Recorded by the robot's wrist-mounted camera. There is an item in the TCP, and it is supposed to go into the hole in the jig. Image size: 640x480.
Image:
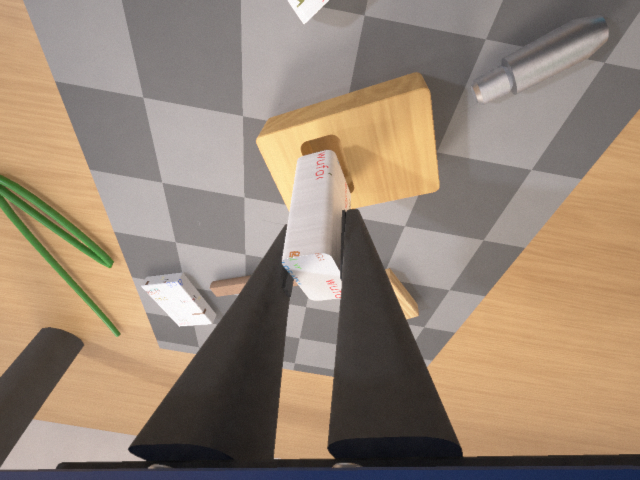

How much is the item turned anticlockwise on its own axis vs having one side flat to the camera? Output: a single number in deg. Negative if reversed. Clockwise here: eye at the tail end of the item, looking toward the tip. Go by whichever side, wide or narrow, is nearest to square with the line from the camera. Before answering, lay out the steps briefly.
Across its tip, its midline runs from (307, 184) to (343, 175)
Square to the camera, that would run from (306, 178) to (344, 181)
So it's rolled about 21° anticlockwise
Final answer: 21
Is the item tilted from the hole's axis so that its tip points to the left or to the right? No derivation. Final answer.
Left
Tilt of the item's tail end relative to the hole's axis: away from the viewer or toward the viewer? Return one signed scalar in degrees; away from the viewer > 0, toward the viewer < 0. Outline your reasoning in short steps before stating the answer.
If it were straight, the item would be seen about 32° from end-on
It's seen about 42° from end-on
Its tail end leans 42 - 32 = 10° away from the viewer, so its tip points toward the viewer
Final answer: 10
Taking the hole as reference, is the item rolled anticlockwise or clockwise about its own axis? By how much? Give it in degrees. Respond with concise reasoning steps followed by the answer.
Across its tip, its midline runs from (307, 184) to (343, 175)
Matched to the hole, that would run from (307, 184) to (343, 175)
So it's rolled about 0°
Final answer: 0 deg
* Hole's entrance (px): (328, 169)
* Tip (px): (325, 180)
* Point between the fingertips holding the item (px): (321, 219)
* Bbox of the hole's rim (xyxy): [300, 135, 354, 198]
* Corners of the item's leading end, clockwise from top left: (294, 158), (333, 148), (352, 199), (318, 206)
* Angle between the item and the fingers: 11 deg
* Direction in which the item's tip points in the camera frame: [0.05, -0.79, 0.61]
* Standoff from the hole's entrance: 10.0 mm
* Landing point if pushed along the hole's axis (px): (327, 169)
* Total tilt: 11 deg
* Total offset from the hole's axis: 0.6 mm
